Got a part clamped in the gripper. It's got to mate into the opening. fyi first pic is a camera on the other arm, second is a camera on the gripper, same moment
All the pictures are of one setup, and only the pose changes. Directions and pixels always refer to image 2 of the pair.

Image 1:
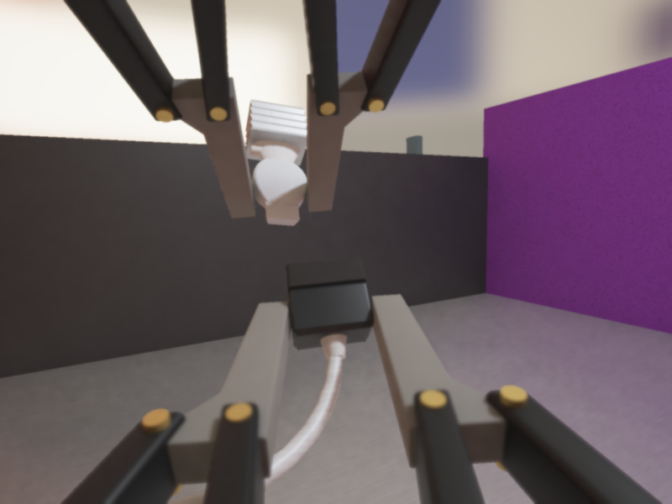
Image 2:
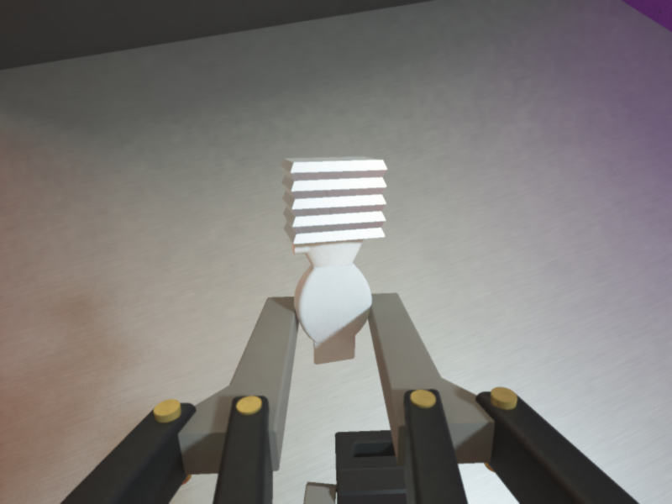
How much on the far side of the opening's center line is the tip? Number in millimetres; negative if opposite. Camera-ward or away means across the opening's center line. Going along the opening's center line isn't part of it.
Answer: 7.3

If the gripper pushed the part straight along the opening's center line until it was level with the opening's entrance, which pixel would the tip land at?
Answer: [335, 431]

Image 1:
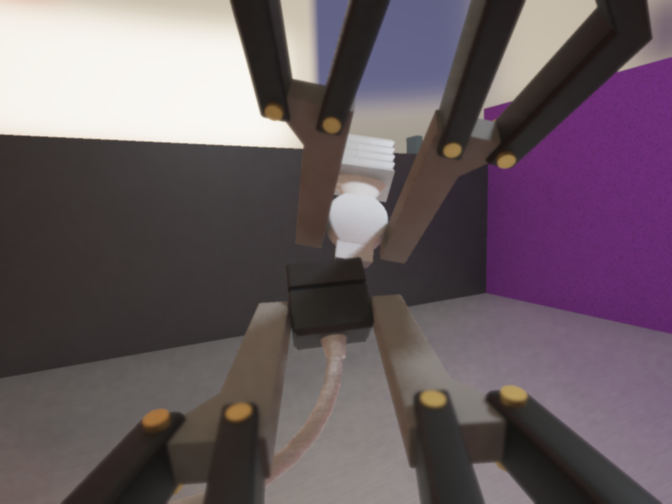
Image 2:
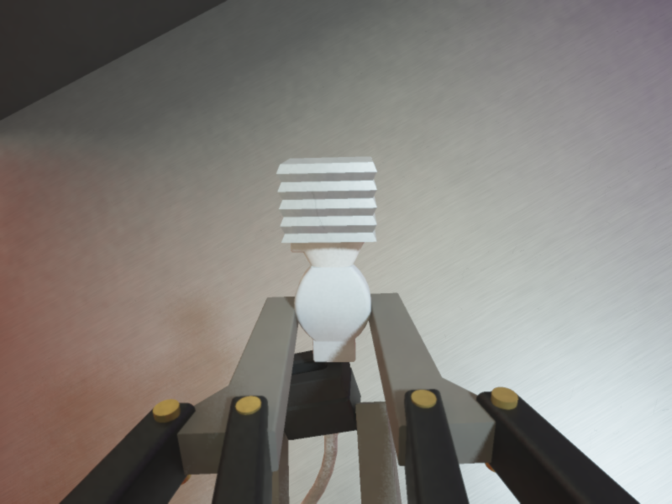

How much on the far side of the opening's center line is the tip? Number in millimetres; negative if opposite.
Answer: -4.6

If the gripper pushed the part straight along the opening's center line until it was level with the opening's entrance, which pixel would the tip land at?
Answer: [336, 362]
